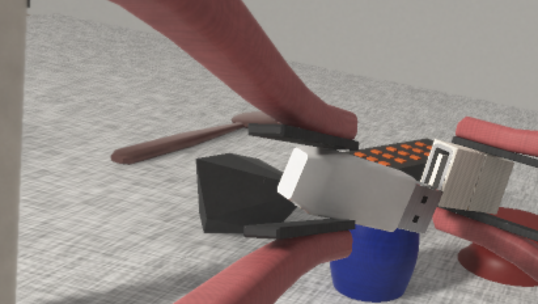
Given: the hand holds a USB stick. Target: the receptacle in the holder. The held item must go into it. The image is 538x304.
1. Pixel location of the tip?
(428, 209)
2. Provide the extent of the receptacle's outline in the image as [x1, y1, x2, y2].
[421, 146, 450, 197]
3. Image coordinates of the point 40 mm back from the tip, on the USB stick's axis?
(308, 177)
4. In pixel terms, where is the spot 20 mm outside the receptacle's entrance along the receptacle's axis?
(383, 161)
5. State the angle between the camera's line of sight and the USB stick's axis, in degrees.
42°
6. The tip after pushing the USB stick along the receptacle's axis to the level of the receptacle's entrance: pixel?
(437, 211)
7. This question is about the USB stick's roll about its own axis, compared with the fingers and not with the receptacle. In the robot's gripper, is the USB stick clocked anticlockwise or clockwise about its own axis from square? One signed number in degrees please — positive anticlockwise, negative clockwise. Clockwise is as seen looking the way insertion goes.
-20
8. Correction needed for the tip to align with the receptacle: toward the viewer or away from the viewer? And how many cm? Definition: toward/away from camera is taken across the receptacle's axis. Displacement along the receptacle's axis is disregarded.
Away, 0.28 cm
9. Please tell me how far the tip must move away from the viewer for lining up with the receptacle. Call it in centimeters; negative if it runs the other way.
+0.28
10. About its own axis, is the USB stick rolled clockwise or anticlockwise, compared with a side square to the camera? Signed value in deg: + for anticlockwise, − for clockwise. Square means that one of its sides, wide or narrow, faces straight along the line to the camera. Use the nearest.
-12
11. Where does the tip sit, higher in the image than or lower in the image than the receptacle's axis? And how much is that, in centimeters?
Lower, 1.00 cm
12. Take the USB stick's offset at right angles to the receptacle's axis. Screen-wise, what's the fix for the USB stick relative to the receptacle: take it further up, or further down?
Take it further up on the screen.
